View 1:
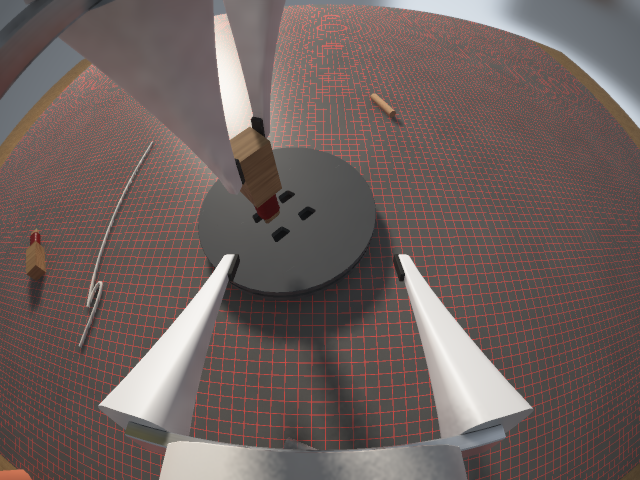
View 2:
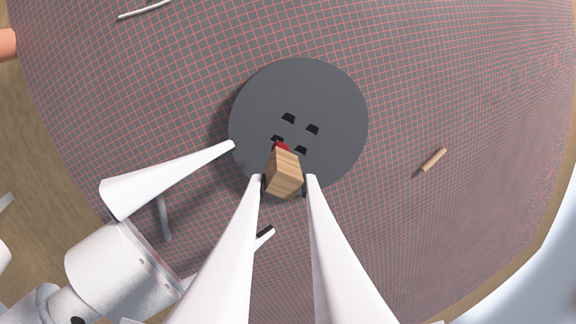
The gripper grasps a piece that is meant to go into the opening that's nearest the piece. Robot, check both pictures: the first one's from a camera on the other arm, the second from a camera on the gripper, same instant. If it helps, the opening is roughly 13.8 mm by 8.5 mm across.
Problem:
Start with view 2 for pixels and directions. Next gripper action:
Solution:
Tilt the piece's tail end 6 degrees to the right, pivoting on its tip. Move the piece 3 mm away from the viewer. Then push it straight in.
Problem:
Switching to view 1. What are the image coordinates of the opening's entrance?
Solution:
(279, 233)
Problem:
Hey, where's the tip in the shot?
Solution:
(271, 216)
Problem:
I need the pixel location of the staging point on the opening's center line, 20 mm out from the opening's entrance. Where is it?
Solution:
(275, 217)
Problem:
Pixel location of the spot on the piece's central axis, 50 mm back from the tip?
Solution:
(253, 169)
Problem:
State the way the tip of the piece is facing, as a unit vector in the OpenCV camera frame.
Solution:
[0.04, 0.43, 0.90]
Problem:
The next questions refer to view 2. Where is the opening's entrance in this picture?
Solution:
(277, 140)
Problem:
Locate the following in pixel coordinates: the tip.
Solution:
(279, 144)
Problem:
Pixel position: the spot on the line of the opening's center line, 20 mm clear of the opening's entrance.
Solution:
(280, 147)
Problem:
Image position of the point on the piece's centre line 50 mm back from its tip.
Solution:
(282, 172)
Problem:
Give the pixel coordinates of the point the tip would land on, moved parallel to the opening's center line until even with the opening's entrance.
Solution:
(276, 136)
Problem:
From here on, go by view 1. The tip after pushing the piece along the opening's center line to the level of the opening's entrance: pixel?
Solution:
(275, 233)
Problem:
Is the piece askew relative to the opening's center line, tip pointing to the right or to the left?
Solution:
Right
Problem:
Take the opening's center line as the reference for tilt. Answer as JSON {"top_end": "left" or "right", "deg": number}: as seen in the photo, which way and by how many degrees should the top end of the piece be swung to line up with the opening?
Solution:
{"top_end": "right", "deg": 3}
